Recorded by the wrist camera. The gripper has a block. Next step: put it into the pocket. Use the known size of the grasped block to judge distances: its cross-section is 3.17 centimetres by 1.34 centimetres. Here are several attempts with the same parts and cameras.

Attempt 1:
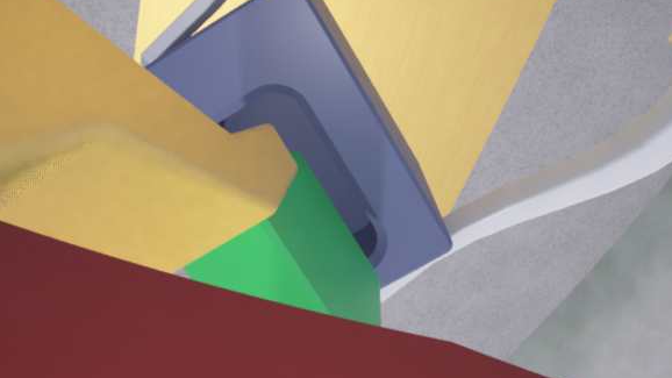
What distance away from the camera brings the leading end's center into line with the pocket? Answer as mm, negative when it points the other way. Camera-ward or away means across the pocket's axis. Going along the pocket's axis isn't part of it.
-5.1
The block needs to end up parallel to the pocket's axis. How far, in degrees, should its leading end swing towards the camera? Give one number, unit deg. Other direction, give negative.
2
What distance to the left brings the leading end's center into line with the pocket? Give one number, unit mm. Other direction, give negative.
5.4
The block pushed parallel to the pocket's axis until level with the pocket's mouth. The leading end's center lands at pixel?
(312, 226)

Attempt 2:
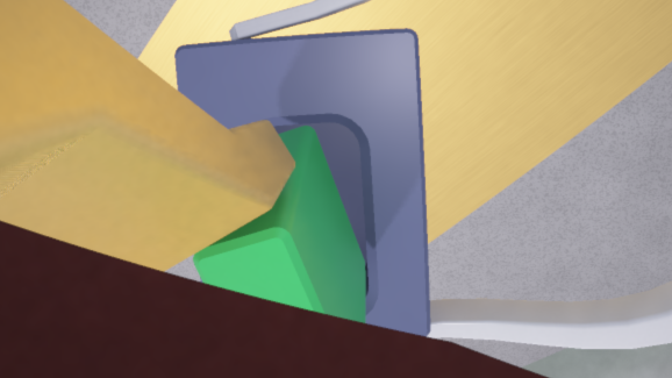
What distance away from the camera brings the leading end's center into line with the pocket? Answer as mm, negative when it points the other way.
4.1
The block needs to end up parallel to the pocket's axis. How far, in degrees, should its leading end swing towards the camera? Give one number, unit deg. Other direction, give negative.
-8
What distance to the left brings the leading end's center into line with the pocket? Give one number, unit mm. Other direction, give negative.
-1.4
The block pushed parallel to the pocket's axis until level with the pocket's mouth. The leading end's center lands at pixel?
(309, 204)

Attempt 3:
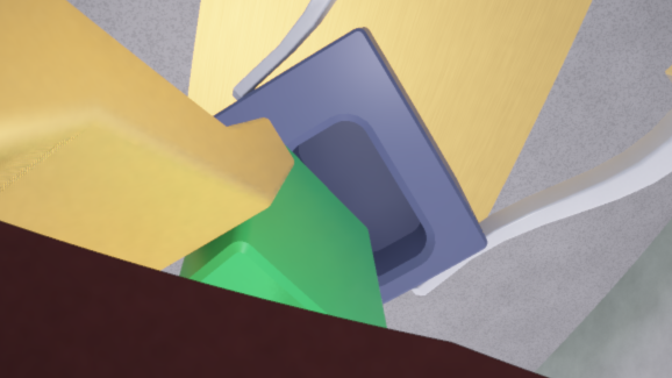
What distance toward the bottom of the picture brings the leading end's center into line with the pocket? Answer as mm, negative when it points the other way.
10.9
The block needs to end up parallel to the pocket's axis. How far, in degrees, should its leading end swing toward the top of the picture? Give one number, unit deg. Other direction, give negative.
-11
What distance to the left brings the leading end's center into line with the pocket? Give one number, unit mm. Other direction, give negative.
-11.5
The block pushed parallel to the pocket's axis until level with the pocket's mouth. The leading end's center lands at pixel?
(310, 160)

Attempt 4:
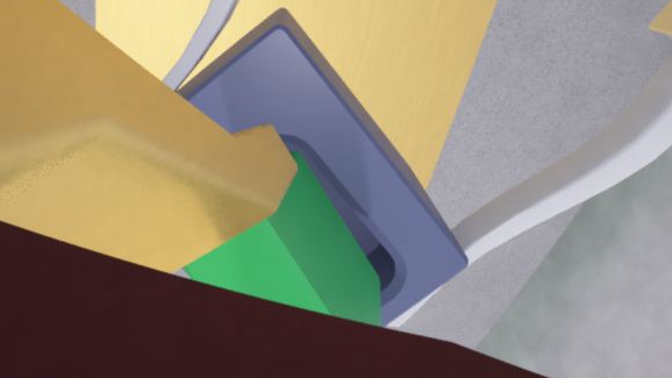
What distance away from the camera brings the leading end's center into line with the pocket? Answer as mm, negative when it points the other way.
2.6
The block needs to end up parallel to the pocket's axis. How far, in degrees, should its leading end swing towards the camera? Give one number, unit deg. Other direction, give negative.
5
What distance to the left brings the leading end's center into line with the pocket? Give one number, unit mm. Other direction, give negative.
1.0
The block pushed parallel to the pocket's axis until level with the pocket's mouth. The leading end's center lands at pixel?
(311, 228)

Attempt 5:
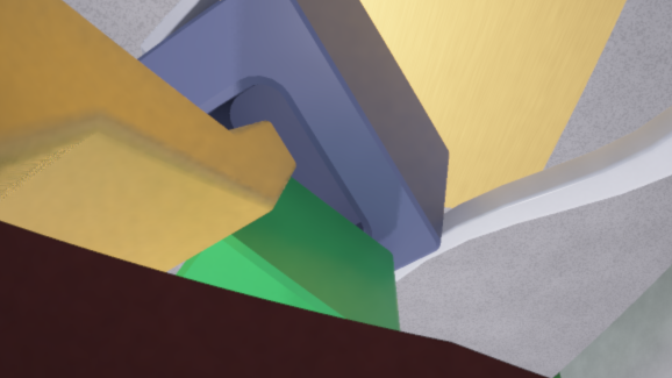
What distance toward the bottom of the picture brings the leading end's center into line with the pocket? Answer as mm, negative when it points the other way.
-7.5
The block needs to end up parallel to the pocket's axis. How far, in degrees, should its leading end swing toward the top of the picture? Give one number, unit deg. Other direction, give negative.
5
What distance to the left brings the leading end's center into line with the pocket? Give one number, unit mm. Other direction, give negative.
7.8
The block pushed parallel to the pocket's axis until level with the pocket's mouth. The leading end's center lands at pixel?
(315, 225)

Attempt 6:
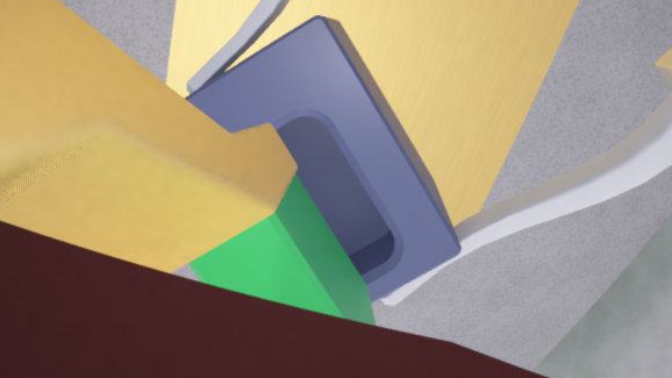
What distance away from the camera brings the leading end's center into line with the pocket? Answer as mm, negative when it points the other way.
-2.1
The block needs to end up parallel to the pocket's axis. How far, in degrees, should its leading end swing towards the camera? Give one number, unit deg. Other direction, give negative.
5
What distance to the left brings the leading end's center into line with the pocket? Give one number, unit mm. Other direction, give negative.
-1.7
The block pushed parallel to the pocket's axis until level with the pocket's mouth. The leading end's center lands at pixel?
(310, 212)

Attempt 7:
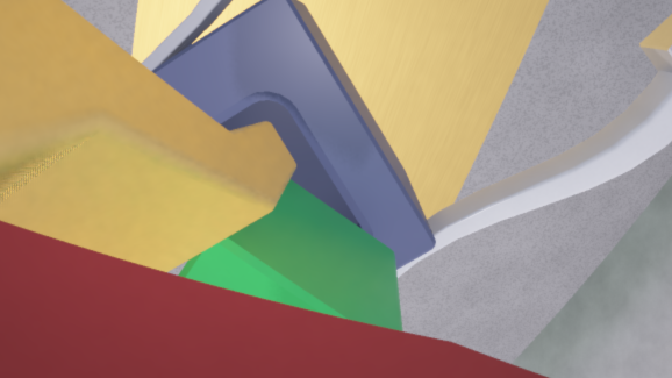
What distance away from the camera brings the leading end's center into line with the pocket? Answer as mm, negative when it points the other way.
-2.5
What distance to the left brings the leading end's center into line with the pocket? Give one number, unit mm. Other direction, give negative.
7.5
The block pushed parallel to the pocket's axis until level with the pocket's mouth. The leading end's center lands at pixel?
(314, 217)

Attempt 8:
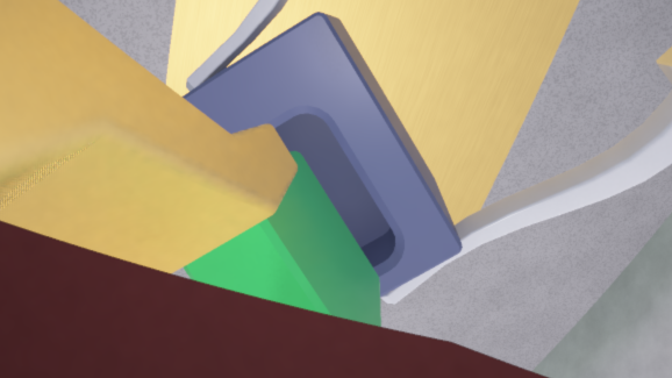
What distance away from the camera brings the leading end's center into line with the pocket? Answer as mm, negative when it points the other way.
0.0
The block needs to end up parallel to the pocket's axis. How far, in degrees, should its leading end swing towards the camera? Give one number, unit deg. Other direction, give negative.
0
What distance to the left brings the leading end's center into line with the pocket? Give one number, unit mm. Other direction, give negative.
0.0
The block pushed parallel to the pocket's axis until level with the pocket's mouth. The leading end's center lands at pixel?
(320, 204)
